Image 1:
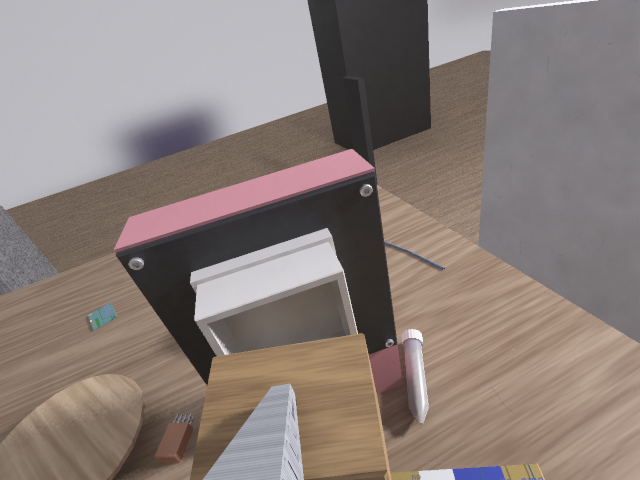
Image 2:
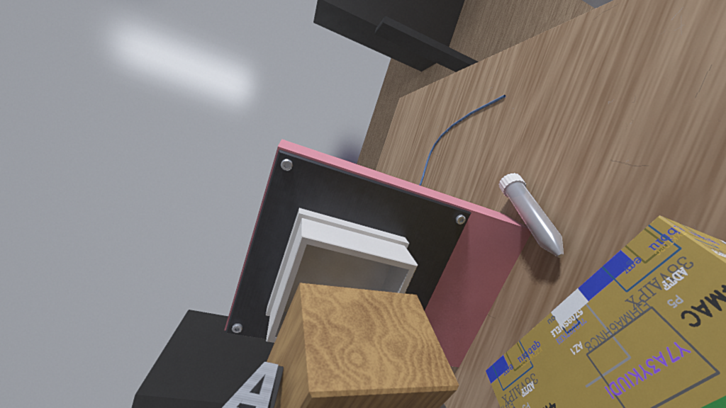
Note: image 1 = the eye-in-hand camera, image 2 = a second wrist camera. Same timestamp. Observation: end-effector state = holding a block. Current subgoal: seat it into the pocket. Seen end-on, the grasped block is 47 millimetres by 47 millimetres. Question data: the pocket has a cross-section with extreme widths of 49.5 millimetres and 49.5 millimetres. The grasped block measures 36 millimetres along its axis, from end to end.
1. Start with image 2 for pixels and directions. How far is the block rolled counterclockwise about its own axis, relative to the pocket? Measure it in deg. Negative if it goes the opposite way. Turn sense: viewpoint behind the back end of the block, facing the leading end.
1
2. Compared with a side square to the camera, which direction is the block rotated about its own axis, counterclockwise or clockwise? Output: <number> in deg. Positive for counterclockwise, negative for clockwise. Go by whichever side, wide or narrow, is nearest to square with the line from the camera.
-27
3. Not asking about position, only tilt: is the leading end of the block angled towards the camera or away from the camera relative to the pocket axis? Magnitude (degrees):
Towards, 16°
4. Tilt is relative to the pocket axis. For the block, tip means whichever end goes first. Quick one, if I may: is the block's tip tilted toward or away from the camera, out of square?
Toward
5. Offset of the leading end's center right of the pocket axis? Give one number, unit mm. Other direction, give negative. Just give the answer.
-2.8
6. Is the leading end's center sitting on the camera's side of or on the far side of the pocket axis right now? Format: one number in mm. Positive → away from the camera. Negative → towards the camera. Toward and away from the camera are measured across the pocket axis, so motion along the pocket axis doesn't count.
-4.2
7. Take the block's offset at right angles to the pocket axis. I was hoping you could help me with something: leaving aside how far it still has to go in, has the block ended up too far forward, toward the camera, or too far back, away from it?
forward
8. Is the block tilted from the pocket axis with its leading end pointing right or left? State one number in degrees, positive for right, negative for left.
-2
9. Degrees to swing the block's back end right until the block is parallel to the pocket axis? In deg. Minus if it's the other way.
-2
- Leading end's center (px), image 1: [304, 377]
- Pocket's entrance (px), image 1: [290, 344]
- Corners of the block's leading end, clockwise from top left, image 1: [217, 356], [361, 333], [374, 395], [262, 411]
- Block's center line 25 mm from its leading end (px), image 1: [306, 458]
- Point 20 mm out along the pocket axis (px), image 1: [300, 386]
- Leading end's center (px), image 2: [340, 327]
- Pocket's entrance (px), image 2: [342, 303]
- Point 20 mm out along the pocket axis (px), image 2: [348, 333]
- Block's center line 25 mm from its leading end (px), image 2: [352, 393]
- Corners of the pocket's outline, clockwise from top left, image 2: [306, 244], [409, 269], [372, 353], [274, 337]
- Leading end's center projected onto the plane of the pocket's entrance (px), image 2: [335, 297]
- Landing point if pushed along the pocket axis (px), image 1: [293, 335]
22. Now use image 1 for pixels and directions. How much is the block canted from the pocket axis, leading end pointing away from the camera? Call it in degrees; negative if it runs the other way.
-10
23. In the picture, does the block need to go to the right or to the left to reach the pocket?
It needs to go to the left.
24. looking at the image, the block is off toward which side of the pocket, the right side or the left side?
the right side
